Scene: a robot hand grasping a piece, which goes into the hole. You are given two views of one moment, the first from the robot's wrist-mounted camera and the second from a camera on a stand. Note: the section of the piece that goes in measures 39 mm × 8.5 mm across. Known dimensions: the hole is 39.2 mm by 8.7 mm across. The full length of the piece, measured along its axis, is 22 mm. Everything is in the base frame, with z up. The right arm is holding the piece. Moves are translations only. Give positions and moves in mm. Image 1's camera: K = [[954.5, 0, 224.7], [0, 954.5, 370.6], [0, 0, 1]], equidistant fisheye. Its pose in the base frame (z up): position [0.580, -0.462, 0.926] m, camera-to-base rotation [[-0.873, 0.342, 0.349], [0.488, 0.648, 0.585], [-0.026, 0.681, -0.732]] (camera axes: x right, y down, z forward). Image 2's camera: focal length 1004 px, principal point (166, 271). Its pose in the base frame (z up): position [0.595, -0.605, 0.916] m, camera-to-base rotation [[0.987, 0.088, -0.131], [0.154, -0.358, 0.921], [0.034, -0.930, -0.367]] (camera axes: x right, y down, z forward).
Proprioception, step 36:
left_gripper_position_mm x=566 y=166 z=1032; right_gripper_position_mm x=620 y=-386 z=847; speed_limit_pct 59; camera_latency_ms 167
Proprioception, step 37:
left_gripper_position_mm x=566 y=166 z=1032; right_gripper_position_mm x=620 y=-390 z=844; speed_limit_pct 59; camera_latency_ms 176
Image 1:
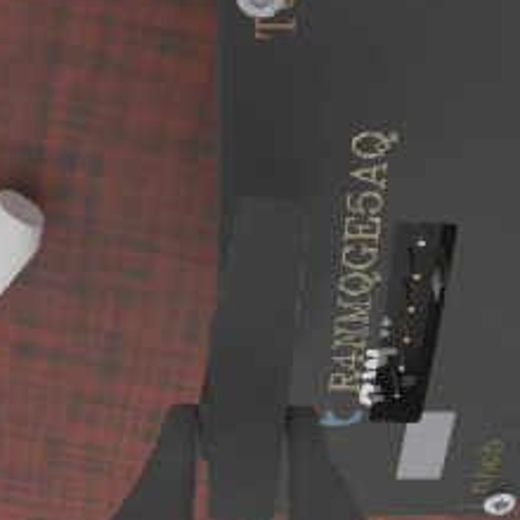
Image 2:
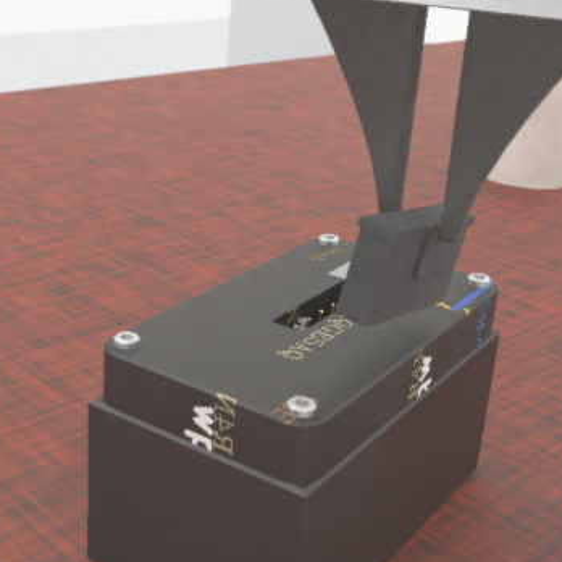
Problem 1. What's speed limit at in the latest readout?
59%
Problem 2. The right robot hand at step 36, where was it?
x=620 y=-386 z=847
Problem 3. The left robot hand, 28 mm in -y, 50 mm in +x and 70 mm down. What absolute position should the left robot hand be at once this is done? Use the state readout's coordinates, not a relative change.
x=616 y=138 z=962
